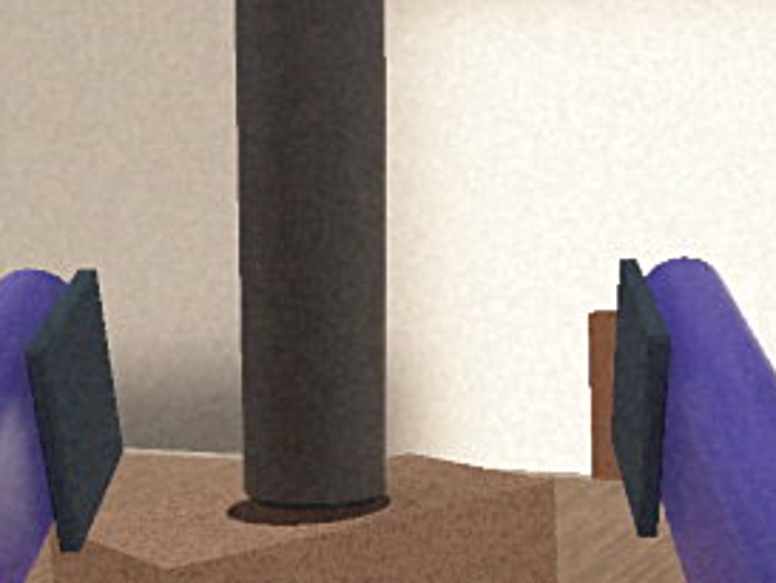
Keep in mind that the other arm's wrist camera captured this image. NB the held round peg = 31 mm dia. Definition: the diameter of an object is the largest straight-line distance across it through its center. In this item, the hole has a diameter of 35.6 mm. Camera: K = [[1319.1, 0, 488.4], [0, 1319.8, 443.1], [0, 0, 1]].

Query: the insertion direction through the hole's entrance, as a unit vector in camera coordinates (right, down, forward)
[0.04, 0.98, 0.18]
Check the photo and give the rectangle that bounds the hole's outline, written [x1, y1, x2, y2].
[226, 487, 391, 525]
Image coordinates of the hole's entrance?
(309, 505)
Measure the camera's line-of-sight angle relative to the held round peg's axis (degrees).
79°
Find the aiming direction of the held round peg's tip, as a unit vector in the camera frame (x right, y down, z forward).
[-0.01, 0.99, 0.15]
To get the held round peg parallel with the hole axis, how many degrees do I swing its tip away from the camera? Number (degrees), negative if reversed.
1
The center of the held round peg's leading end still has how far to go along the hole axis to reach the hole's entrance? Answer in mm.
0.9 mm
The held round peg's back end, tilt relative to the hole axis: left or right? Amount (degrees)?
Right, 3°
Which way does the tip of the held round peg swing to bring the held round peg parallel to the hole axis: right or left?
Right
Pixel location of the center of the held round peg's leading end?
(315, 498)
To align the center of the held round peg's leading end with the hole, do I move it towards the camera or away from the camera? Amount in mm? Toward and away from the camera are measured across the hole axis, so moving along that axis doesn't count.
Hard to tell from this view: somewhere between 4.0 mm towards and 8.0 mm away. I'd look again from closer, or from another side.
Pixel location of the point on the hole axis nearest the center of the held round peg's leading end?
(308, 501)
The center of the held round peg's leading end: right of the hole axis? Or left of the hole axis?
Right
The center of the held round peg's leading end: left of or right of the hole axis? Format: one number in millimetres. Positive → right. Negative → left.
1.5
